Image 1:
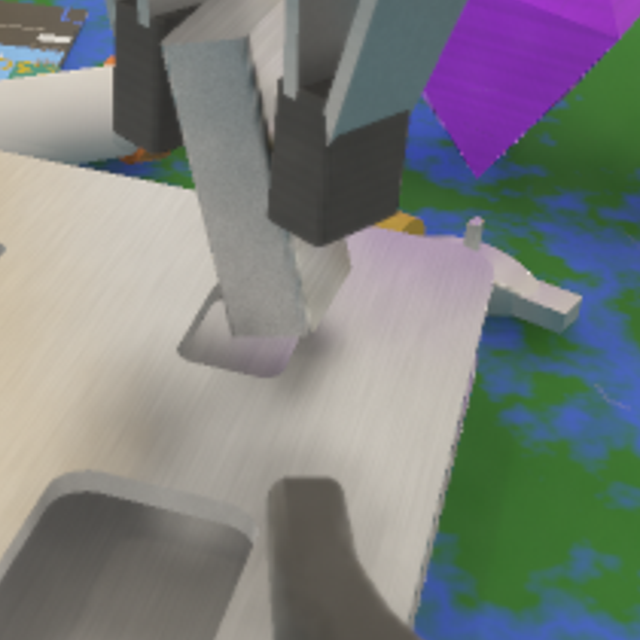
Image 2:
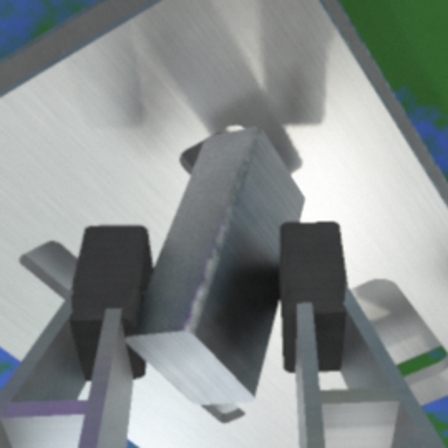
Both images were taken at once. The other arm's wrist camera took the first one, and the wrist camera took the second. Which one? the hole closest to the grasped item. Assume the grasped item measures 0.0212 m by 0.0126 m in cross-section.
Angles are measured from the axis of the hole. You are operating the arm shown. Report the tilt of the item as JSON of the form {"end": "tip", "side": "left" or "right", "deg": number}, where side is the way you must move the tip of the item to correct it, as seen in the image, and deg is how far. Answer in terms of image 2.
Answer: {"end": "tip", "side": "left", "deg": 14.1}

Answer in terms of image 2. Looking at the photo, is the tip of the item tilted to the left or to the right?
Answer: To the right.

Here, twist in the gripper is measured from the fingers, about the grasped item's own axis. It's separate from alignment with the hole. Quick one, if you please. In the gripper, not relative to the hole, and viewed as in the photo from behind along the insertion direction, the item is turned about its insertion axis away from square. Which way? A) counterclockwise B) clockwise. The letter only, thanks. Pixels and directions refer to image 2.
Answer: A

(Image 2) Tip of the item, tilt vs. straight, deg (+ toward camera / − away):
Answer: 10.4°

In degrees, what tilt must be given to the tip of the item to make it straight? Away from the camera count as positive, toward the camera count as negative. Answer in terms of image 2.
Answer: +10.4°

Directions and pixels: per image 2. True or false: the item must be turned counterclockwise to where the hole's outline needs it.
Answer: True

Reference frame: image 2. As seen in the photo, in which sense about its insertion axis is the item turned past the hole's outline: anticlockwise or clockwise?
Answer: clockwise

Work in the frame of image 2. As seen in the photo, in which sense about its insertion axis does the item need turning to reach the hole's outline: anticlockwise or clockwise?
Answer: anticlockwise

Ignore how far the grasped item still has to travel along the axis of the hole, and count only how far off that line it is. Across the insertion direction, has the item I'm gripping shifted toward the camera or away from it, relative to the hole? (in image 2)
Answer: It has shifted toward the camera.

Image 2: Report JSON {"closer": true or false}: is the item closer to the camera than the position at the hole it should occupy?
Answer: {"closer": true}

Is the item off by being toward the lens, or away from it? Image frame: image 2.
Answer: Toward the lens, 5.6 mm.

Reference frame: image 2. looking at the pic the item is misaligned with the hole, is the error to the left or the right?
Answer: to the right

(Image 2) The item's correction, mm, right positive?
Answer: -3.1 mm

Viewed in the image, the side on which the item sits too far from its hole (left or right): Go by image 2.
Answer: Right
